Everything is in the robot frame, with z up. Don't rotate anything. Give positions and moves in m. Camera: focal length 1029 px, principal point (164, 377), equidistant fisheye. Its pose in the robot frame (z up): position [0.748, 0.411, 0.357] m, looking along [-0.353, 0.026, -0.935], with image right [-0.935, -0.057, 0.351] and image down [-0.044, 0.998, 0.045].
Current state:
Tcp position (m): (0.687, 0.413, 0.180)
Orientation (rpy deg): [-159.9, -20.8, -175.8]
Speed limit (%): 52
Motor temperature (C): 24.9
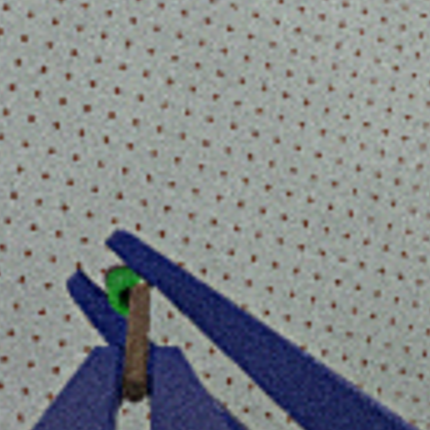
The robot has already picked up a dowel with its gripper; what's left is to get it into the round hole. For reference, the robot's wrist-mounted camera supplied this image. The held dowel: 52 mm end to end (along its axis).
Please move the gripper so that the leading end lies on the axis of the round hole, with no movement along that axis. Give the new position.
(0.689, 0.415, 0.179)

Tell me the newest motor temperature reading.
24.9 C
